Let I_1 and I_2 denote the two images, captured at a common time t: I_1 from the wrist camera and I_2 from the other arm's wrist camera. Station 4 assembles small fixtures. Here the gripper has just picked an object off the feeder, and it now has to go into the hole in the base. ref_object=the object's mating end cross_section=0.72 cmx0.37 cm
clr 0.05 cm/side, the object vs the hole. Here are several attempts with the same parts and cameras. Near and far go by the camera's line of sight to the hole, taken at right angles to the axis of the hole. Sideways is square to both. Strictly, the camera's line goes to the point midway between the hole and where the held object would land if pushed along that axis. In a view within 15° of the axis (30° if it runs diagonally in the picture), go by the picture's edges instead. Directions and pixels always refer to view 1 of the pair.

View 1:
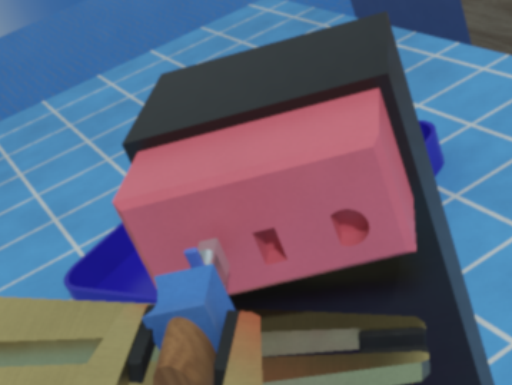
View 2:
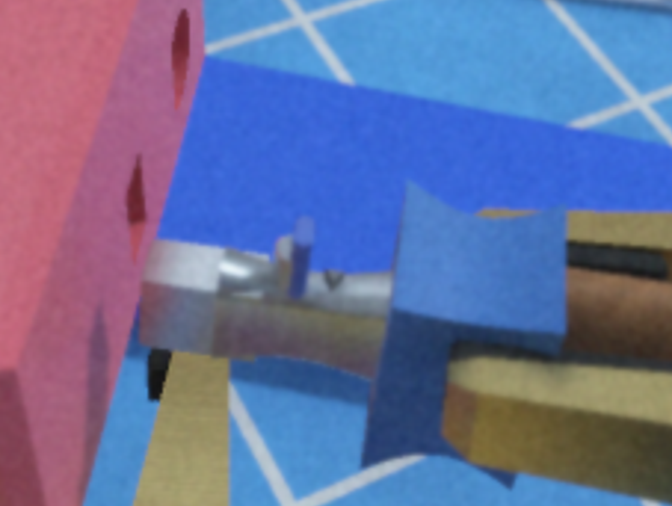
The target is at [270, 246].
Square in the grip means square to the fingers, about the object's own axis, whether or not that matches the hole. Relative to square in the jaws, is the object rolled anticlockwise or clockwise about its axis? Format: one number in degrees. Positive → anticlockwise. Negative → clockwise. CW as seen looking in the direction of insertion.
+19
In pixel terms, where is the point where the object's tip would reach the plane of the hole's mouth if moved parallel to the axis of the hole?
[217, 244]

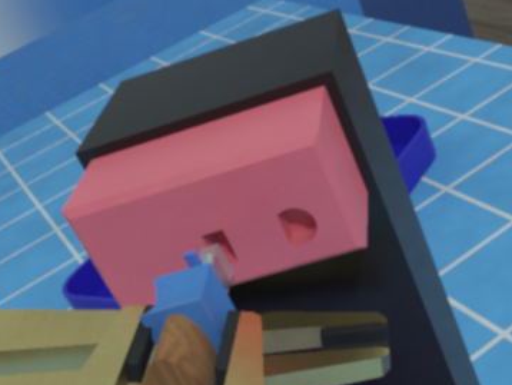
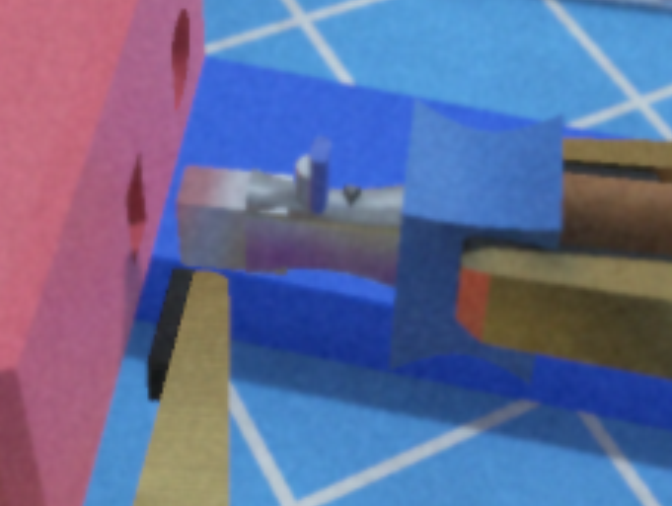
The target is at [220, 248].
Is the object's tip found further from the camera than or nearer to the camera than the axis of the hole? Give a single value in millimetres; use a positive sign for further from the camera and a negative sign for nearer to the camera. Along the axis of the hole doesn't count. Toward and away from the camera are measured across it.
+0.1
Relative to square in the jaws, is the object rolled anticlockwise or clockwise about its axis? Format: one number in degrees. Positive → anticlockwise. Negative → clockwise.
+24
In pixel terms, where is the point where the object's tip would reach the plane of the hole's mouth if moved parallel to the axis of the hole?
[220, 249]

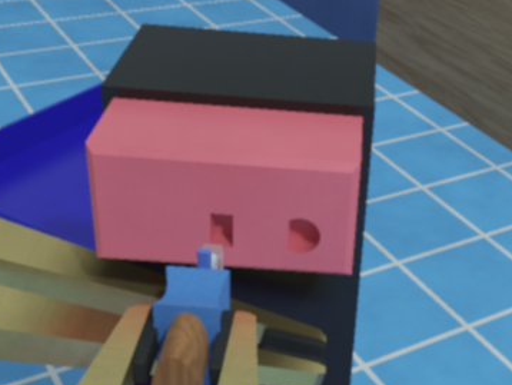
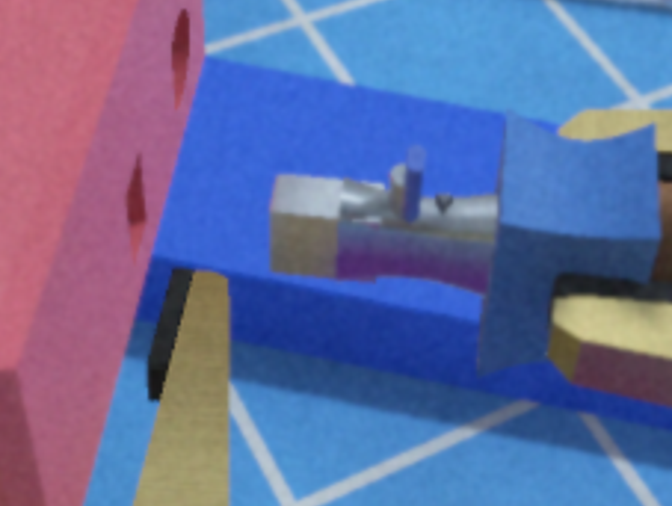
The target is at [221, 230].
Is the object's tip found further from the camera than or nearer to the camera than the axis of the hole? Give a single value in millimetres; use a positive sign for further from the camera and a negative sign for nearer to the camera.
0.0
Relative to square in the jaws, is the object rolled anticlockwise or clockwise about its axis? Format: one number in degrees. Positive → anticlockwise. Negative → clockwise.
0
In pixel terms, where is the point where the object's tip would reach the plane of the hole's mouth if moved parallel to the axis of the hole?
[221, 230]

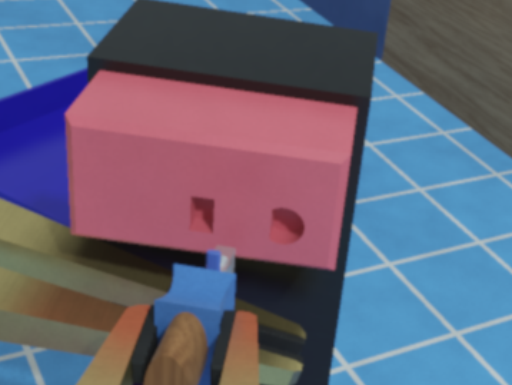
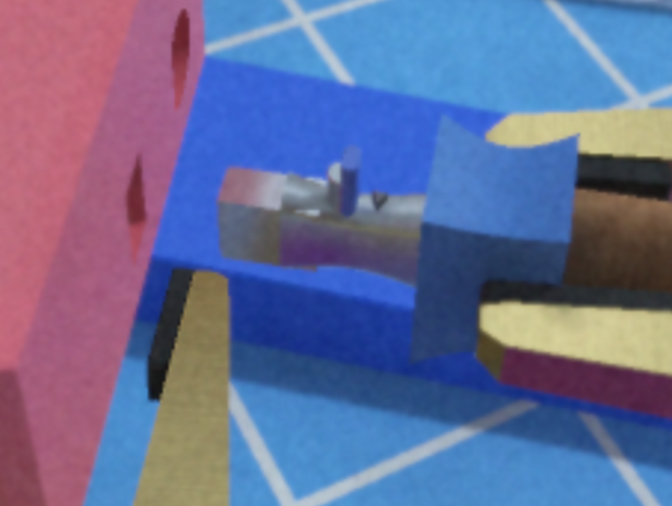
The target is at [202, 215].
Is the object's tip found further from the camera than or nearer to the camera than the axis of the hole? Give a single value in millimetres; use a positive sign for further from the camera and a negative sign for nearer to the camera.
+4.9
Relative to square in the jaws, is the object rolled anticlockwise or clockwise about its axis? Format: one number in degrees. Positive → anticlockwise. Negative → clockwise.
-3
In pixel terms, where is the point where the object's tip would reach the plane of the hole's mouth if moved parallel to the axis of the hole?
[230, 245]

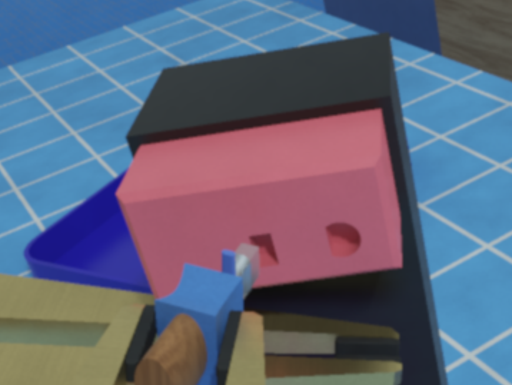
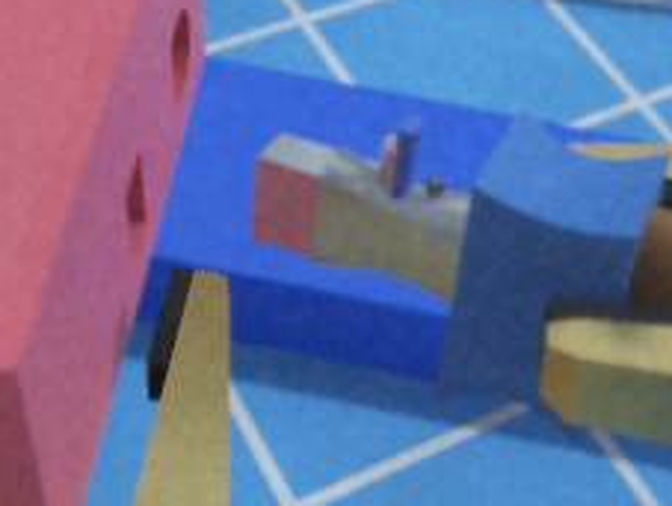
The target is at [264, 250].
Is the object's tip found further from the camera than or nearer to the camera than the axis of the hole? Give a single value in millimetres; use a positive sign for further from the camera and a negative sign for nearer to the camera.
-4.2
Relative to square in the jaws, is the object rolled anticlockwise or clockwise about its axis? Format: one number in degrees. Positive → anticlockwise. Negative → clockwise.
0
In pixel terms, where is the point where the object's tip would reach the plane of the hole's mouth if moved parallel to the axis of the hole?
[256, 232]
